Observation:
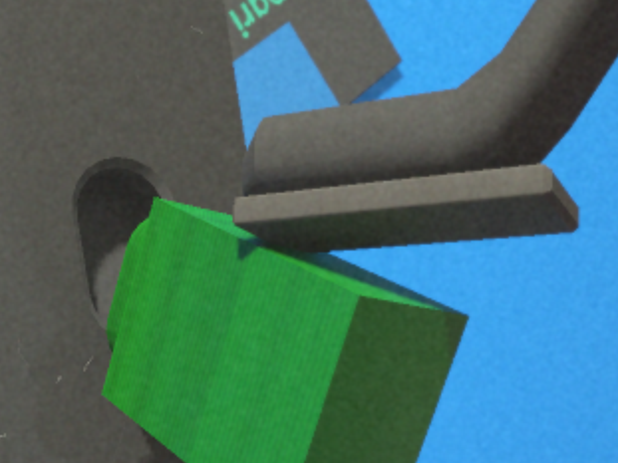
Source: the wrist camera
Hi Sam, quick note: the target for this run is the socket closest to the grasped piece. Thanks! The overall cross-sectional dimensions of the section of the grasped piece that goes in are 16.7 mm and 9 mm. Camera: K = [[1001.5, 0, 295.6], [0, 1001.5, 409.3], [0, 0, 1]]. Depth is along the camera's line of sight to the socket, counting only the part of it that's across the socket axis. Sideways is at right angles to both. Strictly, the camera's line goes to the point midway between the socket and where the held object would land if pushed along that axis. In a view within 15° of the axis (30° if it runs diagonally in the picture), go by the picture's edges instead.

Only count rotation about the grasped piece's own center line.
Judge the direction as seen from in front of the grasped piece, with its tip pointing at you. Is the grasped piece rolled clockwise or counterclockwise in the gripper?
clockwise
